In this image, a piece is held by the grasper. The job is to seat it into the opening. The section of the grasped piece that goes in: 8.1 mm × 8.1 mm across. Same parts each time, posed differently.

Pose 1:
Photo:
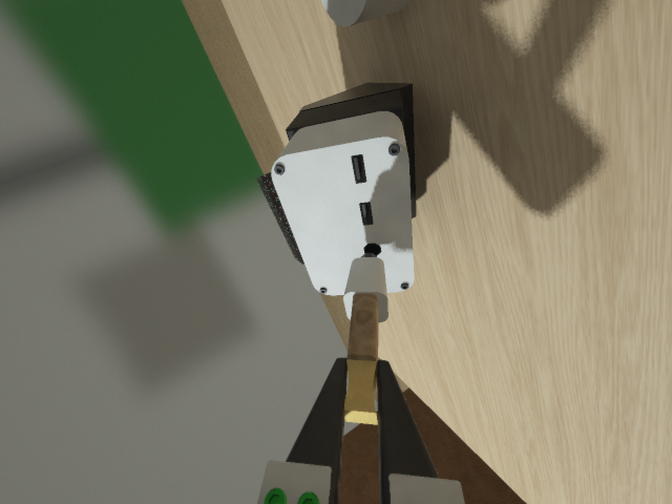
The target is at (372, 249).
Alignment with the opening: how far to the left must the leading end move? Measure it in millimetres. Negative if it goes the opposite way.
-1.6
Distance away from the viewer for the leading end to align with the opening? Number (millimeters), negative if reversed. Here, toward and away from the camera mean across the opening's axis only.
-0.1
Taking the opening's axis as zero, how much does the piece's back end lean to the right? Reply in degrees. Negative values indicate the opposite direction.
0
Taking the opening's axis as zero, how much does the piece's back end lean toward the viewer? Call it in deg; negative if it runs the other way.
-3
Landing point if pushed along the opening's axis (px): (369, 249)

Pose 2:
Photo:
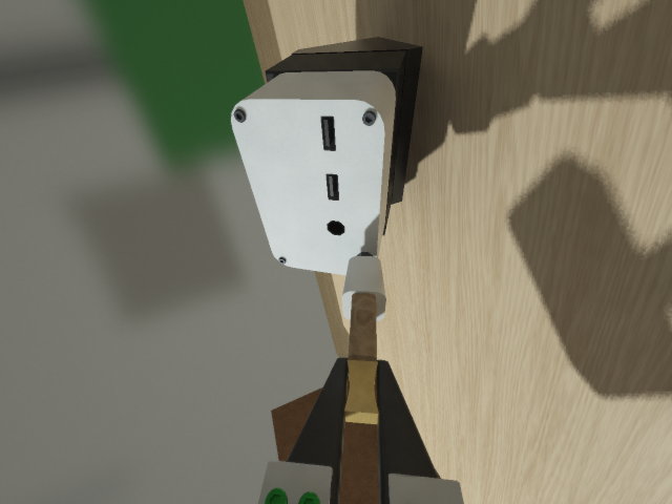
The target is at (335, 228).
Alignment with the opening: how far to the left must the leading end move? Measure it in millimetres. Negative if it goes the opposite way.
17.9
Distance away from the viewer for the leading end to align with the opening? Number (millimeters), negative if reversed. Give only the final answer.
-11.1
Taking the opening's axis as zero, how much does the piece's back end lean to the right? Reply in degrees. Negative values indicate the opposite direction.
9
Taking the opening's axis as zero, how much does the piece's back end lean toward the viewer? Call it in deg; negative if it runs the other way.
2
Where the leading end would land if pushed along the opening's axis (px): (365, 254)

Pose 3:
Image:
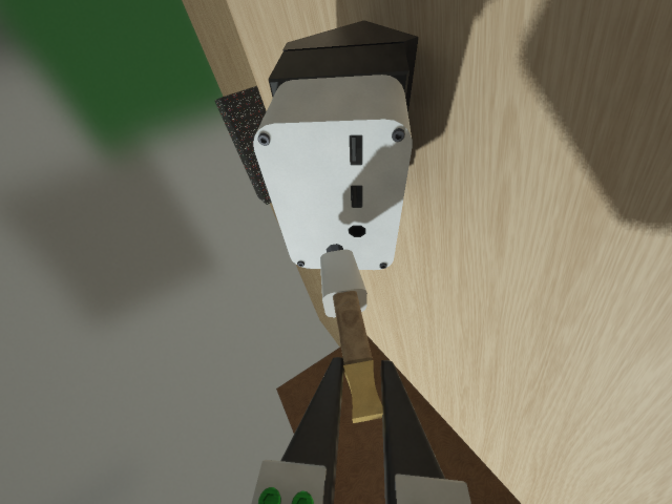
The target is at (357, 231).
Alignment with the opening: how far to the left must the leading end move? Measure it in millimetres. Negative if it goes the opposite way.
-10.6
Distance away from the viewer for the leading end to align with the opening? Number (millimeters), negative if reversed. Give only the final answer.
-1.7
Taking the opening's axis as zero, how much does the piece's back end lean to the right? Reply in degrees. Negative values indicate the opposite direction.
14
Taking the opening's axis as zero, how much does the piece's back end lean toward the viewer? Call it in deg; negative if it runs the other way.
1
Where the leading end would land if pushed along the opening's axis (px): (336, 231)

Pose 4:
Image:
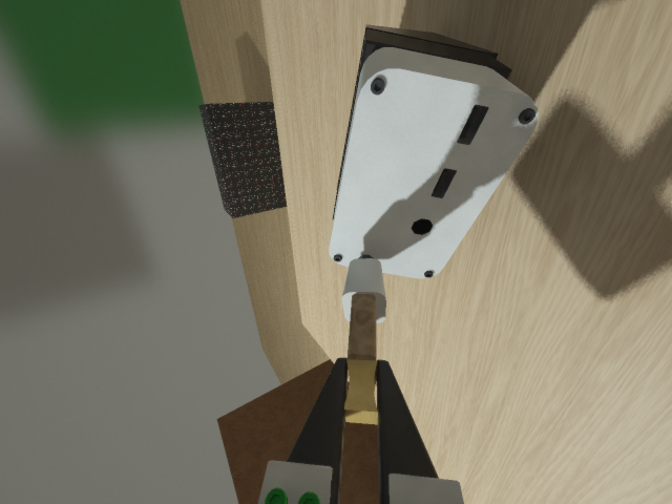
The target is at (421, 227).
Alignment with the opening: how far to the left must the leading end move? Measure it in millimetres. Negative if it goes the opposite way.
-27.5
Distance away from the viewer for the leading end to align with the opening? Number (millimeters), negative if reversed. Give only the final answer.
-16.4
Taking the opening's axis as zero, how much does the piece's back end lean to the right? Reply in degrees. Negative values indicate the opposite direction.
0
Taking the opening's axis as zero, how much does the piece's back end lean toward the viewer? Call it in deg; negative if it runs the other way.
2
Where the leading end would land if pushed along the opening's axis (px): (365, 257)

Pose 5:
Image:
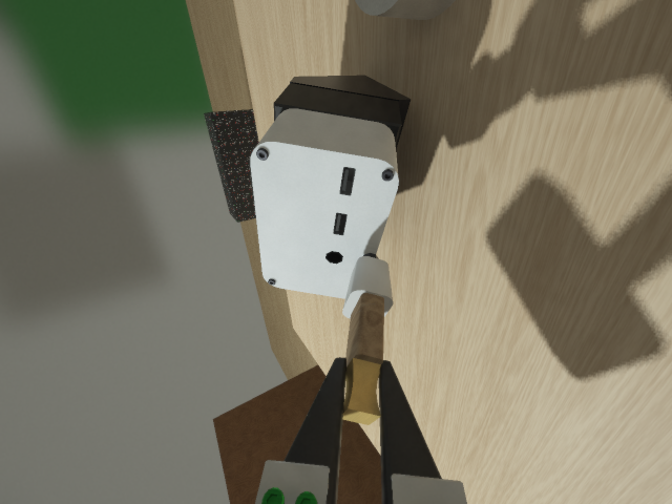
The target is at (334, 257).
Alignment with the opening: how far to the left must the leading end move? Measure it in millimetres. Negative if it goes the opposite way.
18.5
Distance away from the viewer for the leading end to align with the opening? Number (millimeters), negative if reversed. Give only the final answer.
2.7
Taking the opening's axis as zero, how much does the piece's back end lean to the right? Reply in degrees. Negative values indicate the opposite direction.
-2
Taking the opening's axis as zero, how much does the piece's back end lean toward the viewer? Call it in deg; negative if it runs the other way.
0
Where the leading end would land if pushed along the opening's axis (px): (370, 257)

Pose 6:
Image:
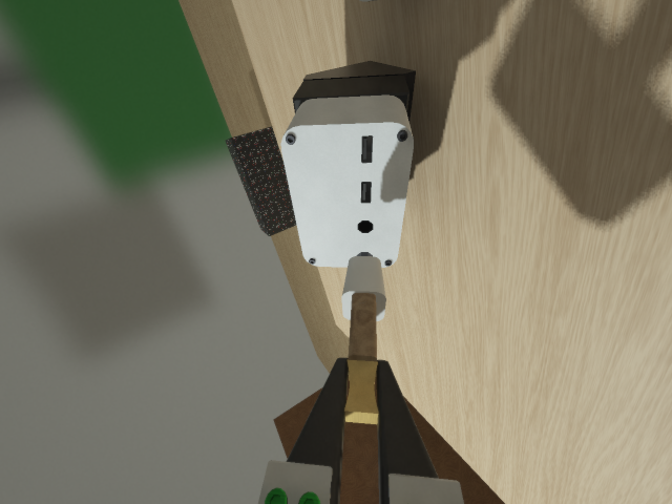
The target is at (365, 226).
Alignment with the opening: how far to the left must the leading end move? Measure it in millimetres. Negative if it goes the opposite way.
0.0
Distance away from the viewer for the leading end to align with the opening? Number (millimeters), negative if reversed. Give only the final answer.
0.0
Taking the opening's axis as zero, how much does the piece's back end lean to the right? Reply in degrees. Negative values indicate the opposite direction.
0
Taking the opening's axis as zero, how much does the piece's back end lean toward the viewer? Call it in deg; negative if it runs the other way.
0
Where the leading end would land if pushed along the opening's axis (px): (365, 226)

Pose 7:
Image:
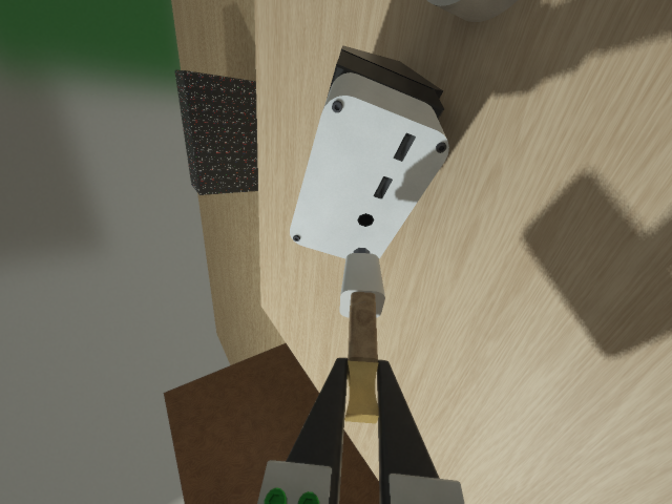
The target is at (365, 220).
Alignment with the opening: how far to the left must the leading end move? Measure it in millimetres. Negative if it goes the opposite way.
-1.8
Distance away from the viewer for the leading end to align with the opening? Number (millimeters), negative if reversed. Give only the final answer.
0.7
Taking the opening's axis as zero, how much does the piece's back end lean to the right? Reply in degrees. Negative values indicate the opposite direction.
1
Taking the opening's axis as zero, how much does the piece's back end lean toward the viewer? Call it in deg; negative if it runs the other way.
-3
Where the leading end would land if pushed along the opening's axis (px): (362, 219)

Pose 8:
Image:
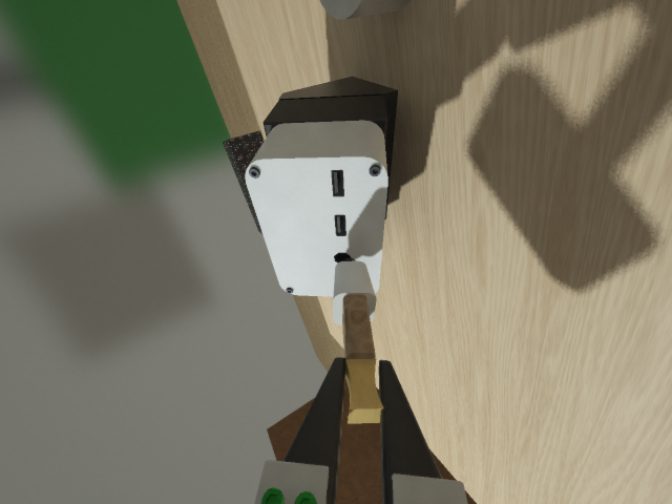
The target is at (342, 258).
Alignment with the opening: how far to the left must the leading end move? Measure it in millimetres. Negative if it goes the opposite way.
3.7
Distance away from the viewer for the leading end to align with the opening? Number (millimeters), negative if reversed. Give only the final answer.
0.6
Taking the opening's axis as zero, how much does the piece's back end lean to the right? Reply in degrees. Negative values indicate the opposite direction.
7
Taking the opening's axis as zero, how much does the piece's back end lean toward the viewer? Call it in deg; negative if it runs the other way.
5
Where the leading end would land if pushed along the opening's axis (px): (349, 258)
